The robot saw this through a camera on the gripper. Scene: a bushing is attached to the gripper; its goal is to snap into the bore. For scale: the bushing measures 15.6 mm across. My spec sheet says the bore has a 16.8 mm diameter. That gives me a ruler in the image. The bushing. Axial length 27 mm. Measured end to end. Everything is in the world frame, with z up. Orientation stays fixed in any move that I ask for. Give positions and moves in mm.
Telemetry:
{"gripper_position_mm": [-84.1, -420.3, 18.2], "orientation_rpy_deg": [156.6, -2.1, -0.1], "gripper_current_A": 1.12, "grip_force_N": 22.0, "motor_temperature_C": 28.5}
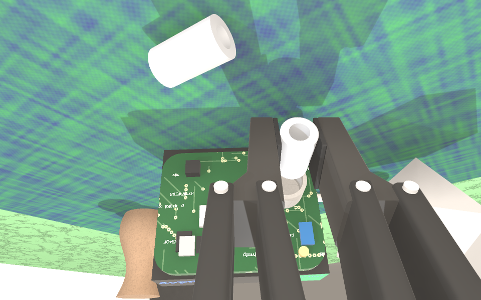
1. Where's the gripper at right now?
[-84.1, -420.3, 18.2]
